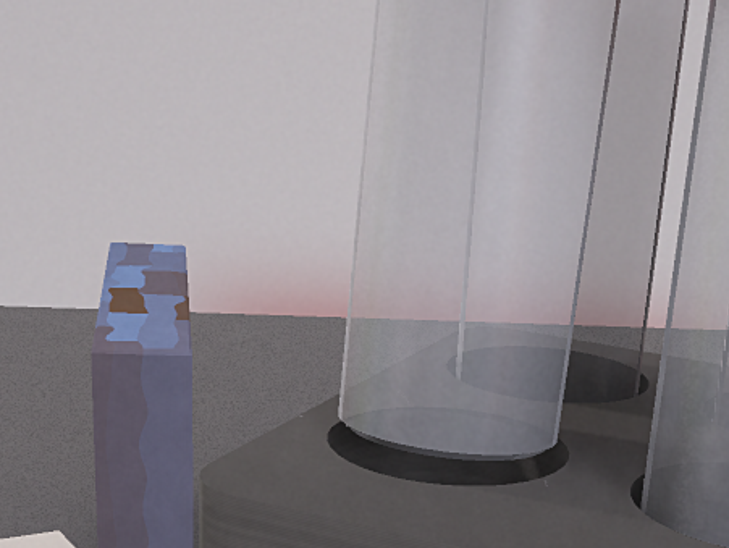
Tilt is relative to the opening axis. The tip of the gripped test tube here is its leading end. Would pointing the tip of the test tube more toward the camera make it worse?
Yes

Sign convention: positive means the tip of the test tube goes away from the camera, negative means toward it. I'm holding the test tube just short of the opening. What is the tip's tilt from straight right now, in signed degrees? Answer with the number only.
-4.7

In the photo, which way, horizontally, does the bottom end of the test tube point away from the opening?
Left
